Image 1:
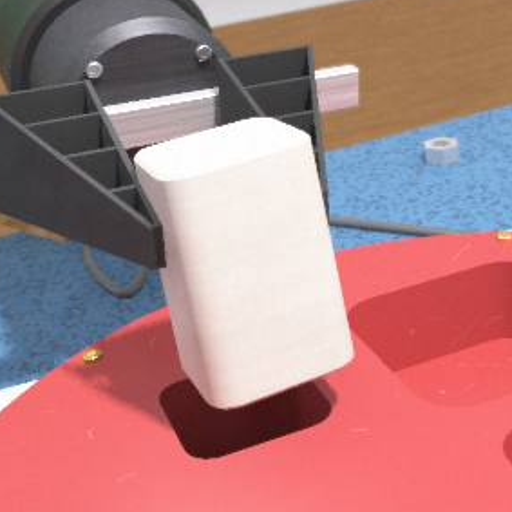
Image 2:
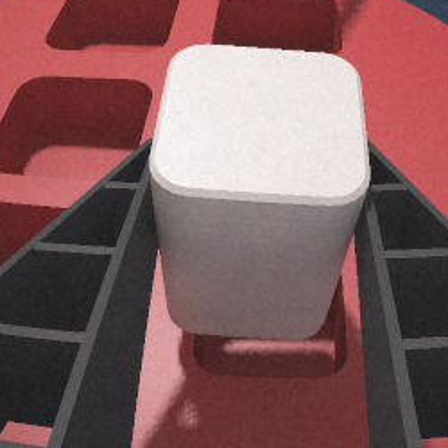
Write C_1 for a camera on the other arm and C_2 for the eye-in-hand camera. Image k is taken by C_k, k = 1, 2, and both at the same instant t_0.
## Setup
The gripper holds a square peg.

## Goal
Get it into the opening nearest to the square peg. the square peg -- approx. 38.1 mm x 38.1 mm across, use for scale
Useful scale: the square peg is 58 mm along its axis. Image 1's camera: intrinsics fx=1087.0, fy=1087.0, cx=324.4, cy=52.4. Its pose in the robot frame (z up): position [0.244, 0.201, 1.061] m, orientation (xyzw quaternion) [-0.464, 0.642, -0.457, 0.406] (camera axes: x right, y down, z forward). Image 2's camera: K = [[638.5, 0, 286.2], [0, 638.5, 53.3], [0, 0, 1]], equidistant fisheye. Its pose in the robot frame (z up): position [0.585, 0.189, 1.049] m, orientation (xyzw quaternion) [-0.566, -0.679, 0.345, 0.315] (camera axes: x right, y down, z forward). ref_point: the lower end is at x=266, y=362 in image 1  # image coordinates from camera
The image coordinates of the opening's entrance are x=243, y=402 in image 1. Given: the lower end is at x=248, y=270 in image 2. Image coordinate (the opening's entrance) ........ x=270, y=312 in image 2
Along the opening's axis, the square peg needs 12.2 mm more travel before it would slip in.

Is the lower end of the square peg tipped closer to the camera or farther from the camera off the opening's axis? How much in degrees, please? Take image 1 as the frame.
Closer, 6°

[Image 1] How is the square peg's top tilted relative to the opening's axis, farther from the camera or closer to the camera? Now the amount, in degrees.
Farther, 6°
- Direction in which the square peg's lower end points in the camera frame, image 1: [0.19, 0.97, 0.17]
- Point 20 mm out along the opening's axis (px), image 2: x=272, y=268
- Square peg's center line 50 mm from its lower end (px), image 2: x=260, y=142
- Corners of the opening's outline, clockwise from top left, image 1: x=152, y=389, x=285, y=348, x=341, y=416, x=192, y=466
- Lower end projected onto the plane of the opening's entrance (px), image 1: x=271, y=404
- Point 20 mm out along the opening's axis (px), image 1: x=234, y=333

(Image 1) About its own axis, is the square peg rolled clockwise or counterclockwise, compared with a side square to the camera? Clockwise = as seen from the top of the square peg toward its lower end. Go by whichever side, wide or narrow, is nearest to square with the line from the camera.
Counterclockwise
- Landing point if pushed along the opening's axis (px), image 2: x=248, y=296

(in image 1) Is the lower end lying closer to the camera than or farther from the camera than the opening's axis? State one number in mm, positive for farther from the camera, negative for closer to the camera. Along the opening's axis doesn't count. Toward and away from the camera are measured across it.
-3.1

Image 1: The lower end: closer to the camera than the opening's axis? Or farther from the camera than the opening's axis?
Closer

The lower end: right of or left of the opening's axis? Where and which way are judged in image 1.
Right

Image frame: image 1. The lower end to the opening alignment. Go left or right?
Left
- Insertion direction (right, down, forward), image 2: [-0.04, 0.82, 0.56]
